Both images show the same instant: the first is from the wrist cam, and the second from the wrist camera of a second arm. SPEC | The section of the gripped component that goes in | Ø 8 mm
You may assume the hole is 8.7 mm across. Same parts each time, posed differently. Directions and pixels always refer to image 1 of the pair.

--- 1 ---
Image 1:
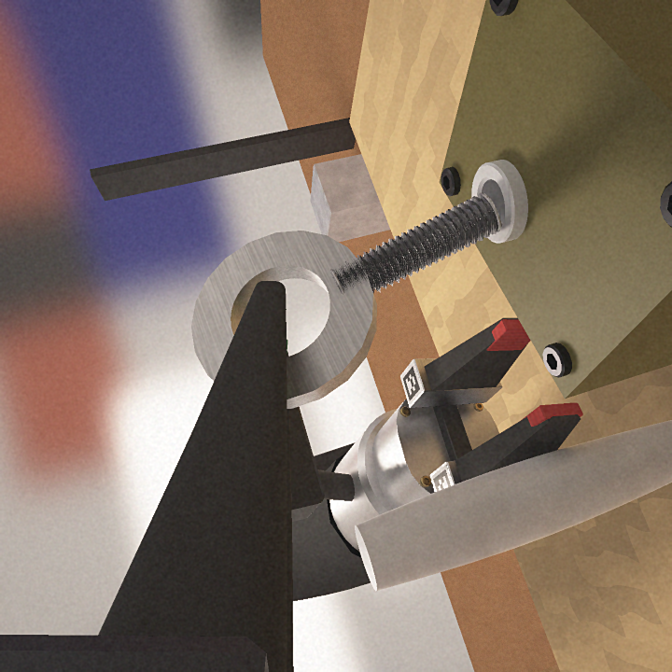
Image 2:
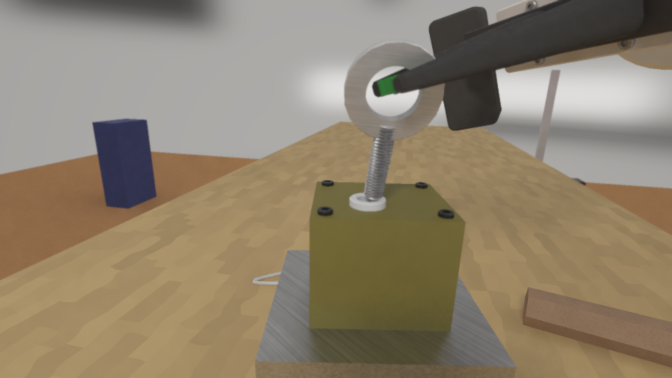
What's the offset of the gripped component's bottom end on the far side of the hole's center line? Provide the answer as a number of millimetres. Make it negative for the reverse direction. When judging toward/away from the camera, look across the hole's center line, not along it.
-1.7
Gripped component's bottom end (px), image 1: (490, 212)
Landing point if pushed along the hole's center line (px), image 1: (496, 210)
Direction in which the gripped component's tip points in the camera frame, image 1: [0.89, -0.45, -0.02]

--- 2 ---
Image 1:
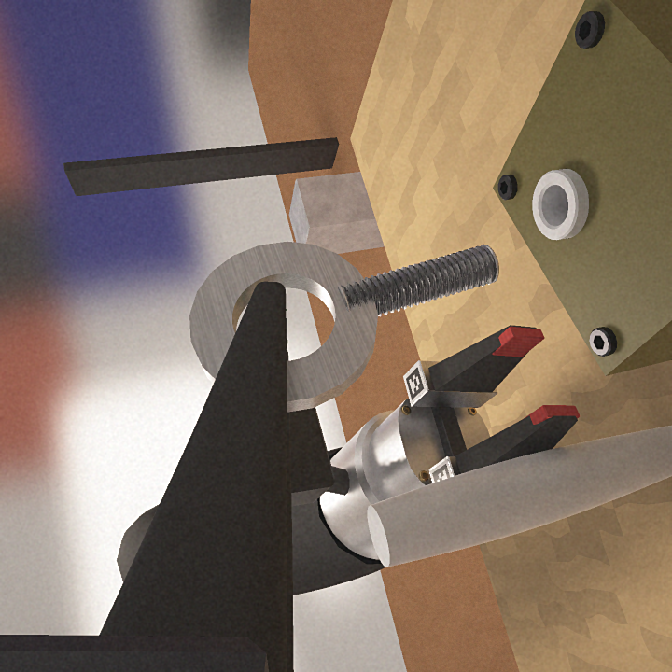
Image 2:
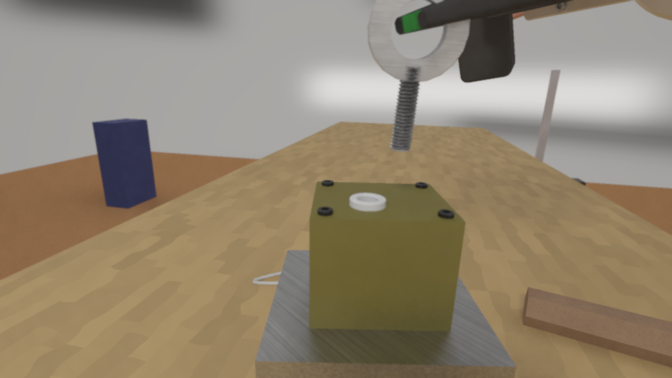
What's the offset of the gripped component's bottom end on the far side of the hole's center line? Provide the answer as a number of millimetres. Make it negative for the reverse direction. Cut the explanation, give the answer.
-6.0
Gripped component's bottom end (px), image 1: (489, 263)
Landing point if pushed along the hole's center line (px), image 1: (576, 248)
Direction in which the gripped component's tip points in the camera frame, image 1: [0.94, -0.28, 0.17]

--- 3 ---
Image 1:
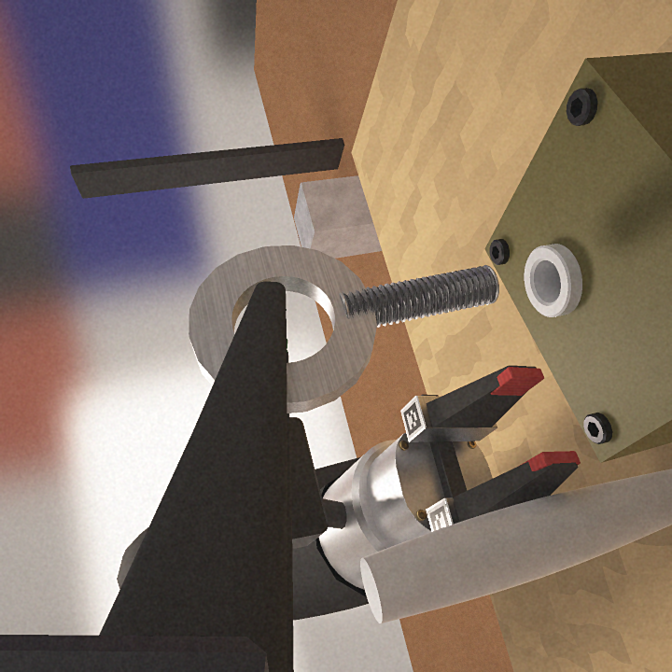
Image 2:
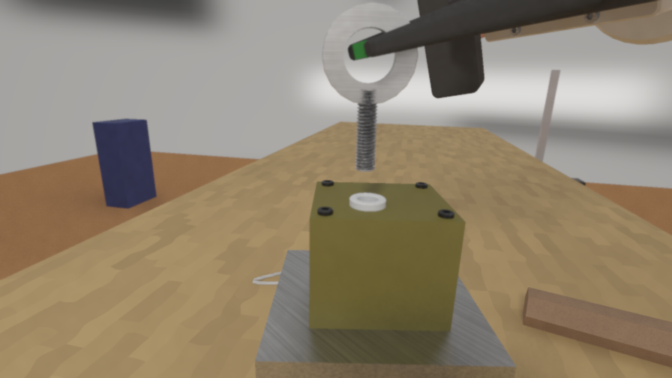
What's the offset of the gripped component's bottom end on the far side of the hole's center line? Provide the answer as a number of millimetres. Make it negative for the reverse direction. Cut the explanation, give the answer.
0.8
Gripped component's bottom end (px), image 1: (489, 284)
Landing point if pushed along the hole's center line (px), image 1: (541, 275)
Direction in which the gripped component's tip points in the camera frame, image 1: [0.96, -0.20, 0.20]

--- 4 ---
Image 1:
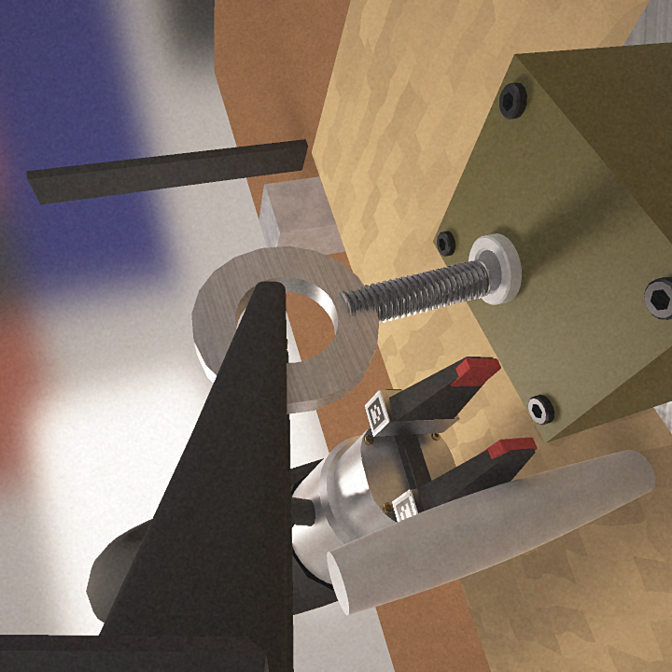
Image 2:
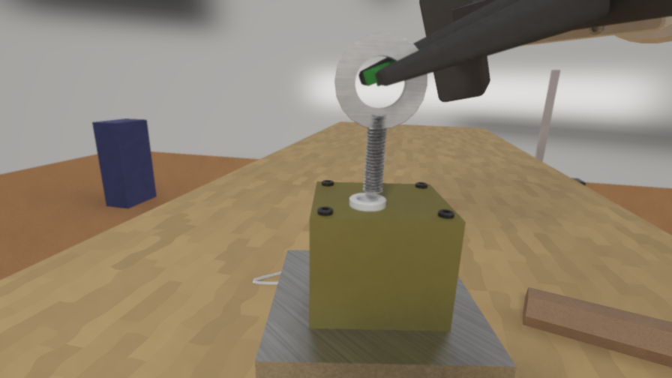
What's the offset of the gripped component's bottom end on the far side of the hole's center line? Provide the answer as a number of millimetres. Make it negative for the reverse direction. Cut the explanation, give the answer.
-1.7
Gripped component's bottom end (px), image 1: (481, 278)
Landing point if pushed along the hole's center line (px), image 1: (492, 275)
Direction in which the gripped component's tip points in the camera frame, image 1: [0.93, -0.24, 0.28]

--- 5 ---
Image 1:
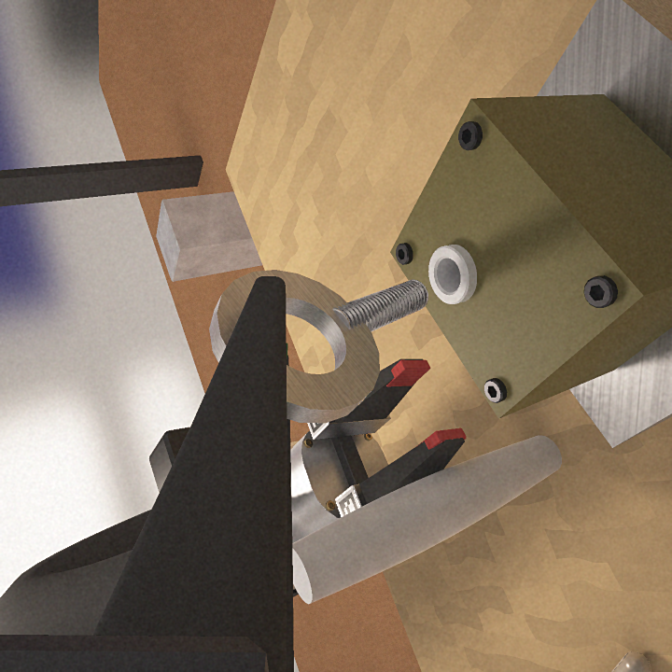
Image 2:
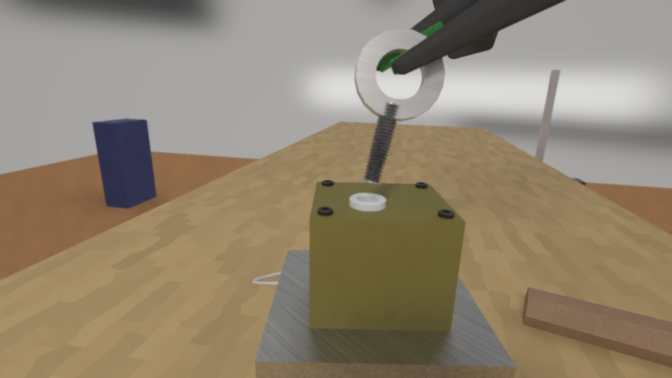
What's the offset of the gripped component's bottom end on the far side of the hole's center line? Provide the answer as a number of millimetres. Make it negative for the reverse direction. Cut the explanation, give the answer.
3.9
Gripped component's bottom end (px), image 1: (415, 294)
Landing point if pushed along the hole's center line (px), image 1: (439, 289)
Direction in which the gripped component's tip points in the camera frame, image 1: [0.65, -0.27, 0.71]

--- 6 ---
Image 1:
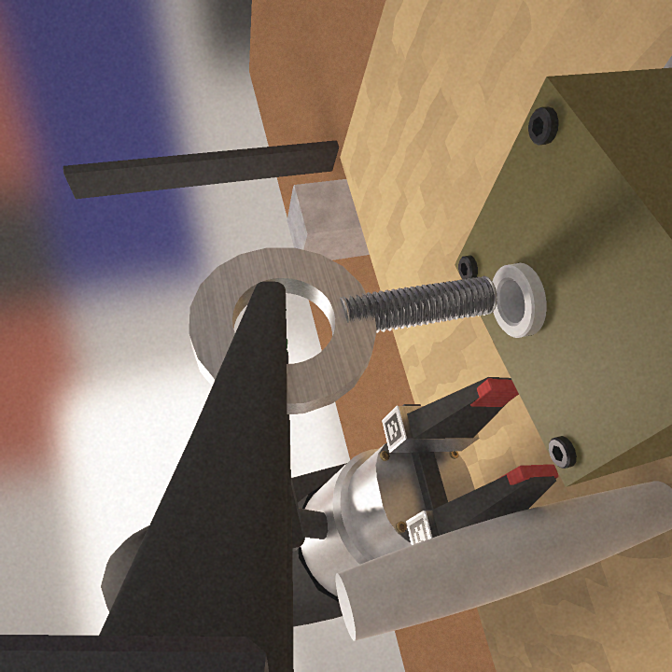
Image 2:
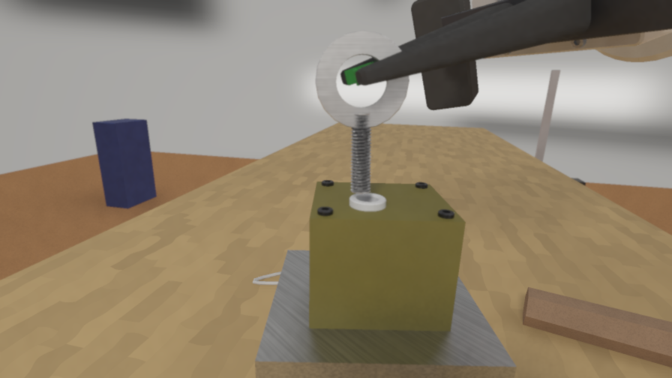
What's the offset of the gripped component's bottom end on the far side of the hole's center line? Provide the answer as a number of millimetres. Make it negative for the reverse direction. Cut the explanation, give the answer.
2.6
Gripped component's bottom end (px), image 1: (487, 295)
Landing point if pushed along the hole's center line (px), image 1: (500, 292)
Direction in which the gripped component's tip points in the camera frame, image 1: [0.96, -0.15, 0.23]
